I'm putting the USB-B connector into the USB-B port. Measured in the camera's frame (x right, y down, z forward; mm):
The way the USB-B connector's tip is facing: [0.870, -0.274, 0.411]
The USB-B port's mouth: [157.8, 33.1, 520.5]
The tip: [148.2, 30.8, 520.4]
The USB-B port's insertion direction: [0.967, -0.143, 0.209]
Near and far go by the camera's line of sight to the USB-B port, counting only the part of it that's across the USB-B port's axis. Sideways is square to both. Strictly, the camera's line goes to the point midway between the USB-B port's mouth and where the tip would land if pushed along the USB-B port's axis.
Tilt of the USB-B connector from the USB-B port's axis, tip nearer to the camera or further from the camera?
further

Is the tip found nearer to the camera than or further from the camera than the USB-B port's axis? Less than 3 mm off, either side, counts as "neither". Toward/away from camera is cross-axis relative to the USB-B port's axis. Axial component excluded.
neither

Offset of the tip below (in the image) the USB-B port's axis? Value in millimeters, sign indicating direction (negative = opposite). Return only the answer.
-3.9

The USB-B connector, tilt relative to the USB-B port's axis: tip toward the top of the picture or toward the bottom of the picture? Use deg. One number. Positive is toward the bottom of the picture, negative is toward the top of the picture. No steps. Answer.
-10
